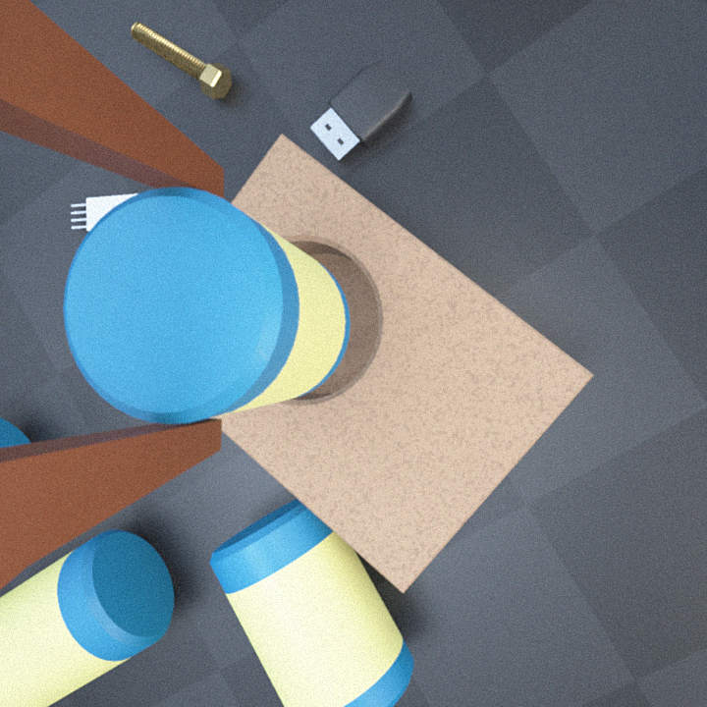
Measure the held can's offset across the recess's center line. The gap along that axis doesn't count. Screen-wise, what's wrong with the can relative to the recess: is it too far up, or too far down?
It's too far down on the screen.
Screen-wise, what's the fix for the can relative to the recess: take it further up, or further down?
Take it further up on the screen.
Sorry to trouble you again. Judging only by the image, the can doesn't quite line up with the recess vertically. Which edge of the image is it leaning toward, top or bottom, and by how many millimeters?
Bottom, 2 mm
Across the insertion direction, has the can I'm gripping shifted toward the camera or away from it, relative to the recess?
It has shifted away from the camera.
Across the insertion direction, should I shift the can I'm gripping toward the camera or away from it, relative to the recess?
I should shift it toward the camera.
